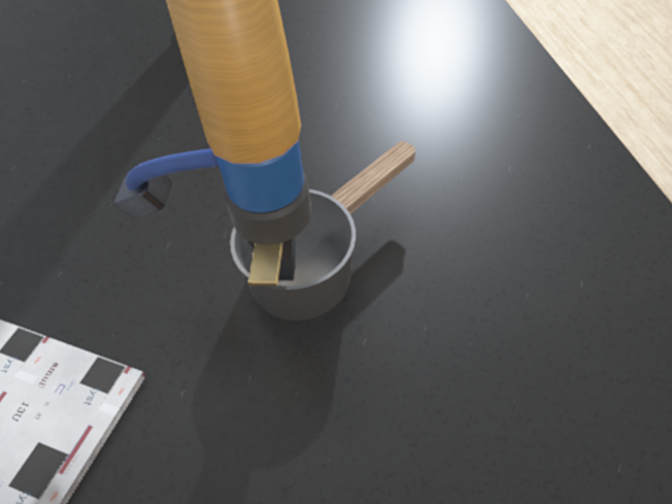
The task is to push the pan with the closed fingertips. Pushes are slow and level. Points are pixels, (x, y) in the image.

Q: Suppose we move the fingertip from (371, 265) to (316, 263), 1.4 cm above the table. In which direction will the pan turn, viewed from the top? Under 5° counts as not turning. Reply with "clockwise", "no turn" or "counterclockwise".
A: no turn
